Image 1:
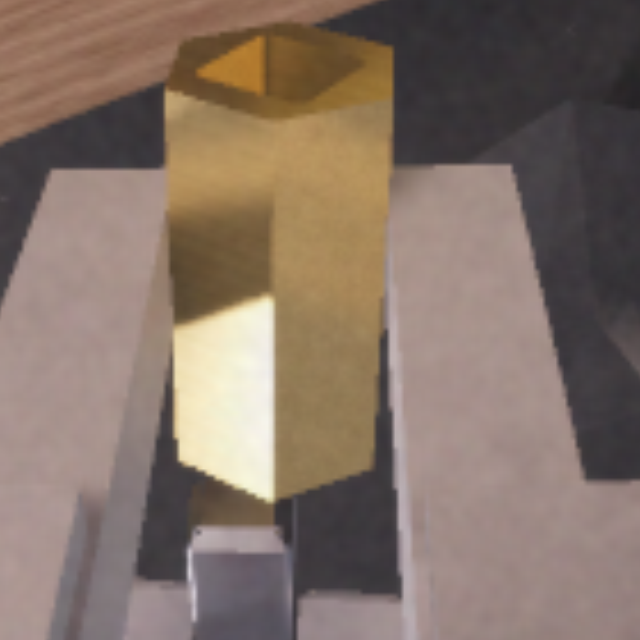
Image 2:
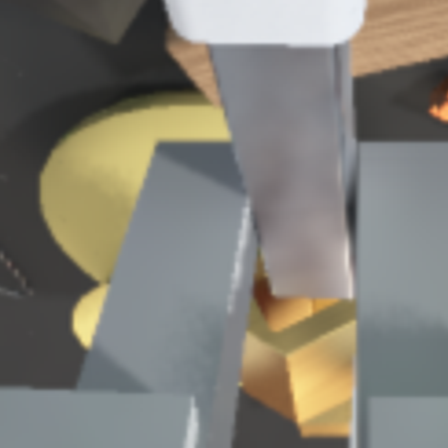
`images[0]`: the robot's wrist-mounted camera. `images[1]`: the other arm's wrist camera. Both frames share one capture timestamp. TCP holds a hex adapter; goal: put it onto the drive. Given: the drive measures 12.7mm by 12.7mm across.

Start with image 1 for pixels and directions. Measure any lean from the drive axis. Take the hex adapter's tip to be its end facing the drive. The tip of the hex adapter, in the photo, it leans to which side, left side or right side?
left
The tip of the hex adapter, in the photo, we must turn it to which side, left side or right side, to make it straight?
right
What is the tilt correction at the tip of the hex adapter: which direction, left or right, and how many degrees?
Right, 2.2°
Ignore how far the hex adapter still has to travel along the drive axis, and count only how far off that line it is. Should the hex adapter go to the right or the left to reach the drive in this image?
The left
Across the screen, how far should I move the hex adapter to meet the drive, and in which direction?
5 mm to the left
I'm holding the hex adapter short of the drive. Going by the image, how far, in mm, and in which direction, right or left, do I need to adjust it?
5 mm, left
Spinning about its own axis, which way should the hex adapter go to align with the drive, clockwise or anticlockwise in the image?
It should go anticlockwise.
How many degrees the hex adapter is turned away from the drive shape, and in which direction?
31.7° clockwise
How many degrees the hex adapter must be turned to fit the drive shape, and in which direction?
31.7° counterclockwise
